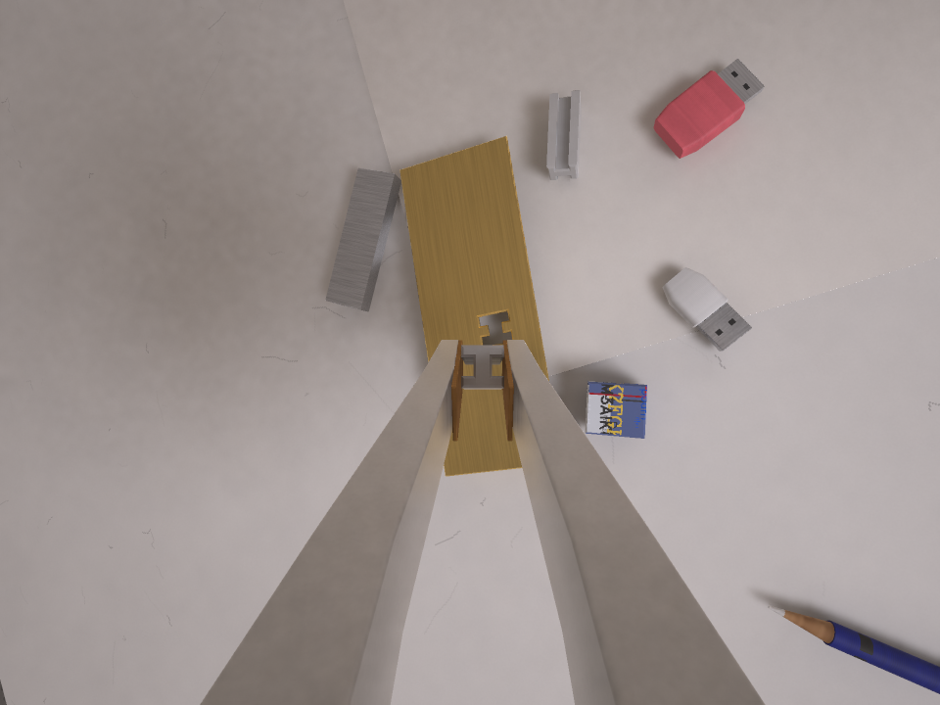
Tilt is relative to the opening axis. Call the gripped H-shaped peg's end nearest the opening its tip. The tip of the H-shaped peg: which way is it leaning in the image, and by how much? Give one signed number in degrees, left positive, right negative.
16°

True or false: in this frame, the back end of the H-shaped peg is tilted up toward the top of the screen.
True

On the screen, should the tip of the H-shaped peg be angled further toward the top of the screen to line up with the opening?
Yes

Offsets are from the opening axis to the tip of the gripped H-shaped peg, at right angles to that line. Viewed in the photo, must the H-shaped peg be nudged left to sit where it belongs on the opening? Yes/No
Yes

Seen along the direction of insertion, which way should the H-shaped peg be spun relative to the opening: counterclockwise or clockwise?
It should be spun counterclockwise.

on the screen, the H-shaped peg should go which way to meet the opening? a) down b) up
b

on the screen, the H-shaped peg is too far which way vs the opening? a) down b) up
a
